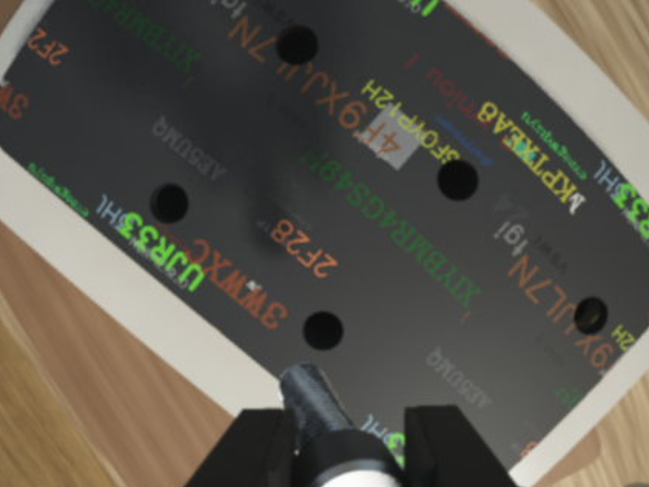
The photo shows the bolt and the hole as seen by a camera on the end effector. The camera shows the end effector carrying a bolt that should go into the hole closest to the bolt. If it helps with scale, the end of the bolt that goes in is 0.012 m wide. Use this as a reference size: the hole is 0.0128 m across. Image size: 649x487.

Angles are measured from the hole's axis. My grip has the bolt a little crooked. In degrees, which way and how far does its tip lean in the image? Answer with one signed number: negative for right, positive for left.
12°
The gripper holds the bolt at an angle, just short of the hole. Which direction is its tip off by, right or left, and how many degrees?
Left, 12 degrees
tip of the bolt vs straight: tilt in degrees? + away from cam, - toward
+2°
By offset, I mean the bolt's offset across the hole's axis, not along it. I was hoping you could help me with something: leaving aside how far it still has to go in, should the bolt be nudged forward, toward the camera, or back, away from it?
forward
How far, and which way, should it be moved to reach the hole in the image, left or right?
3.0 mm right
